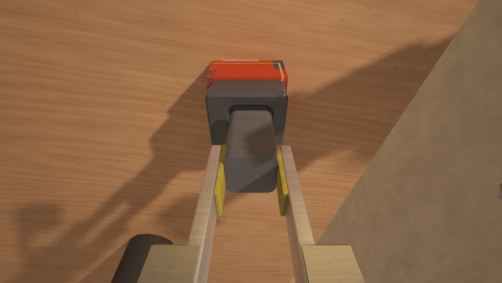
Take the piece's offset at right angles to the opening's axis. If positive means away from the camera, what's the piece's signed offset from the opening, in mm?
-4.3 mm
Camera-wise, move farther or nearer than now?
Farther
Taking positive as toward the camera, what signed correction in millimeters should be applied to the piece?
-4.3 mm
